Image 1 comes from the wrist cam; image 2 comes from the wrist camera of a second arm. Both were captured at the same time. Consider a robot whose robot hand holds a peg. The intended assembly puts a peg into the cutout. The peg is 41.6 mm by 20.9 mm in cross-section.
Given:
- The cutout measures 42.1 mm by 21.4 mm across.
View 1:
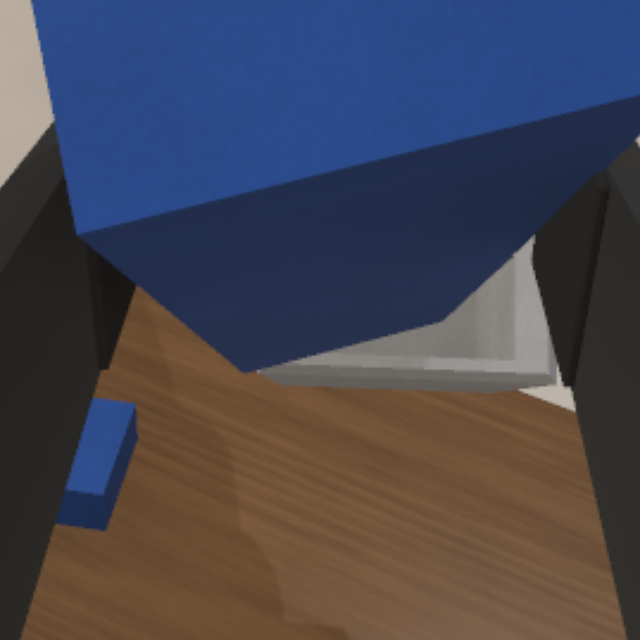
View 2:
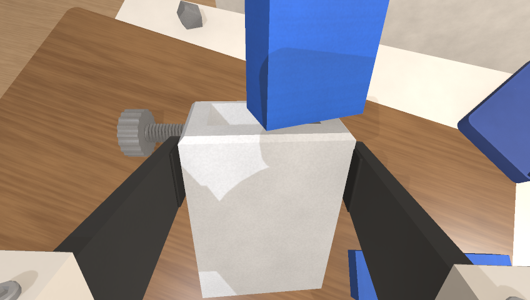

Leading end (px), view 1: (331, 297)
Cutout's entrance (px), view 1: (412, 303)
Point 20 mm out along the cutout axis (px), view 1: (420, 292)
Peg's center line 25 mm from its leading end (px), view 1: (332, 279)
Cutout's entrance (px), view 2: (262, 112)
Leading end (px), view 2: (304, 110)
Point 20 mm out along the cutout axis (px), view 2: (263, 61)
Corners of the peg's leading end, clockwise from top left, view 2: (246, 108), (332, 95), (362, 113), (266, 131)
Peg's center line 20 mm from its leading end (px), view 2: (309, 59)
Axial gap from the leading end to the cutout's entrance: 0.09 cm
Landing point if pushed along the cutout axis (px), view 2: (303, 112)
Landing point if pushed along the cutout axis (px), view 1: (331, 298)
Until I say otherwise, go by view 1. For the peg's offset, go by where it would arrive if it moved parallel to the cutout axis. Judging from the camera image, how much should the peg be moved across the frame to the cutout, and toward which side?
16.7 mm toward the right
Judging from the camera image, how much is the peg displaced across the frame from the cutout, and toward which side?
16.7 mm toward the left
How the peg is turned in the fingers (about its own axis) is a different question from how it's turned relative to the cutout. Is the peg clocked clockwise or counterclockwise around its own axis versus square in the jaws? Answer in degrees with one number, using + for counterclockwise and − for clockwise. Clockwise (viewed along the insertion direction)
17
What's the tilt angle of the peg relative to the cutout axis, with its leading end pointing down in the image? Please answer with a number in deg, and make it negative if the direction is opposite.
1
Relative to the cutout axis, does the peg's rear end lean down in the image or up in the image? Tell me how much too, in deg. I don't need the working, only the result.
1 degree up
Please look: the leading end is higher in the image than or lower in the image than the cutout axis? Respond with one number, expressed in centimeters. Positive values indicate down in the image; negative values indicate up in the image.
-0.11
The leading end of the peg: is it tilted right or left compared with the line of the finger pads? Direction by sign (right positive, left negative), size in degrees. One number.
-1
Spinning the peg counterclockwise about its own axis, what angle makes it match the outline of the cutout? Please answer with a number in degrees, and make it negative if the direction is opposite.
-17
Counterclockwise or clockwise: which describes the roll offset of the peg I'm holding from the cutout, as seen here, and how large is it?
Counterclockwise, 17°.
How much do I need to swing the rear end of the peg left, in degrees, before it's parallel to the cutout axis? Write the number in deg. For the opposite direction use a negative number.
1
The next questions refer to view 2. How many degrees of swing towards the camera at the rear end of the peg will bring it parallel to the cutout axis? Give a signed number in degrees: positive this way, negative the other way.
-1
